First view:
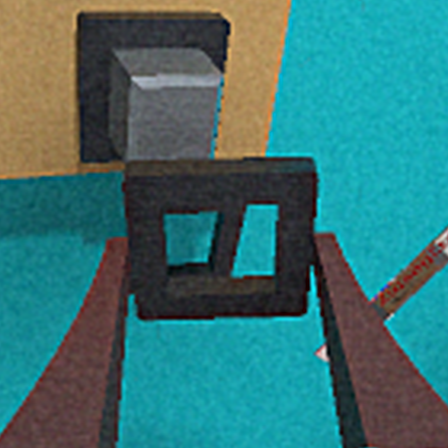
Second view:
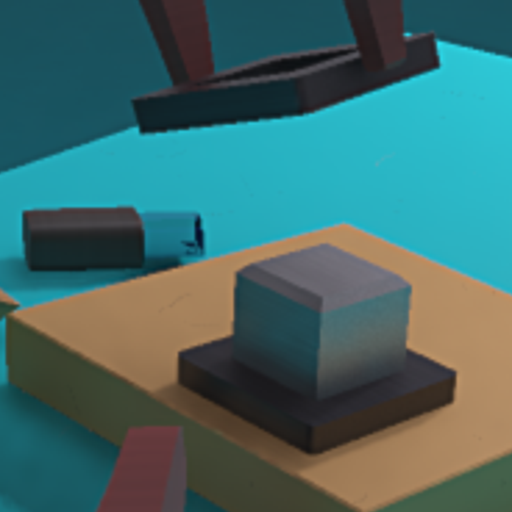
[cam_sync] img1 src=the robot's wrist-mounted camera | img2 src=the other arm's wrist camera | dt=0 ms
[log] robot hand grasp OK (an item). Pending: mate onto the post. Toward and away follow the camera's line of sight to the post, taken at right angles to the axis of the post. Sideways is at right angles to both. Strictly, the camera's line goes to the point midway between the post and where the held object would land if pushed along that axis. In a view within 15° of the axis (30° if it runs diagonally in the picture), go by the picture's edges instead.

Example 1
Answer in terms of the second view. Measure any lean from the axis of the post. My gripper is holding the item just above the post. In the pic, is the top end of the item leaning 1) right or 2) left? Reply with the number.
2

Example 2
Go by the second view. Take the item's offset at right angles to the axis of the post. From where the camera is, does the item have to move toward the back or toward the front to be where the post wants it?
back

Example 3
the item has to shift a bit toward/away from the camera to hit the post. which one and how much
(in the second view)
away, 7.4 mm

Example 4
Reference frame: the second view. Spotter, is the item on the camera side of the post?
Yes

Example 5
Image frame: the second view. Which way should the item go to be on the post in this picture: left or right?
right

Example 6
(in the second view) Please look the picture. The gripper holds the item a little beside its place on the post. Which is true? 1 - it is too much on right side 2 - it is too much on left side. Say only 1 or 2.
2

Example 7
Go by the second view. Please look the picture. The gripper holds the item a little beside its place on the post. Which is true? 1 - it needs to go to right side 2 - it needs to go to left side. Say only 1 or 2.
1

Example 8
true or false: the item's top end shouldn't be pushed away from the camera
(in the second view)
true

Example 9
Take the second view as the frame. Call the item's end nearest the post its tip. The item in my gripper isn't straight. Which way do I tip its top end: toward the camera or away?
Toward the camera.

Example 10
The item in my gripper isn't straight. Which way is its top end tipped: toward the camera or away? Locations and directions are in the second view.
Away from the camera.
